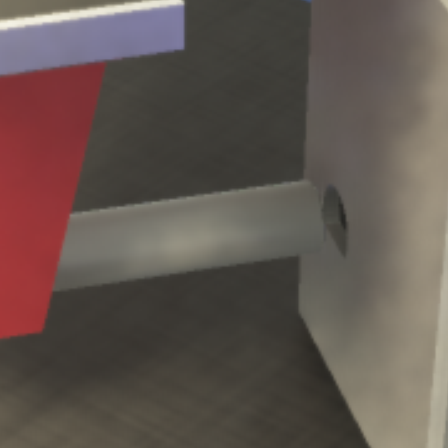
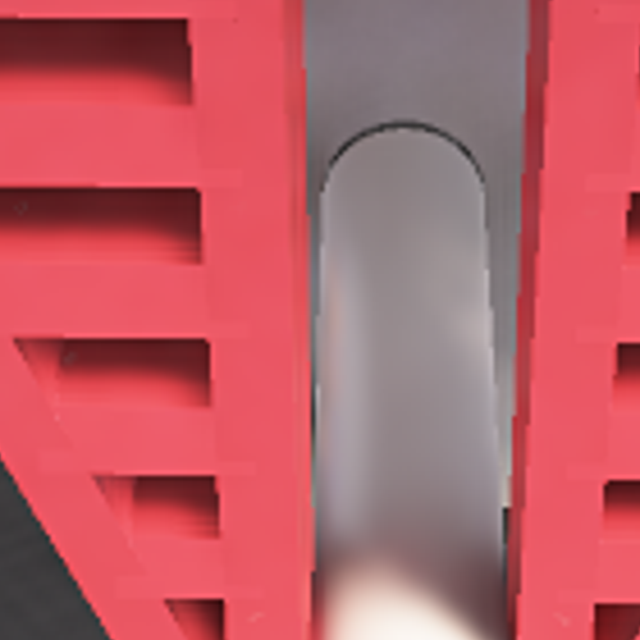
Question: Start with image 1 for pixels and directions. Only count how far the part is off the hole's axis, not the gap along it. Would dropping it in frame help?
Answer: Yes

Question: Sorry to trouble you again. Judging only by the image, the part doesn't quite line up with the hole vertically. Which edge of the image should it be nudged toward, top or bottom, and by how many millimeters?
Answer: Bottom, 1.2 mm

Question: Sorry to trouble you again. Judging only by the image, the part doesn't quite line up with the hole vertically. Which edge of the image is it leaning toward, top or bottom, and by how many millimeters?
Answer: Top, 1.2 mm

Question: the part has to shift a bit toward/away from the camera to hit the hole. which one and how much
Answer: away, 0.8 mm

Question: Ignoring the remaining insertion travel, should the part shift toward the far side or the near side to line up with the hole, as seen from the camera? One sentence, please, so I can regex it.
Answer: It should shift toward the far side.
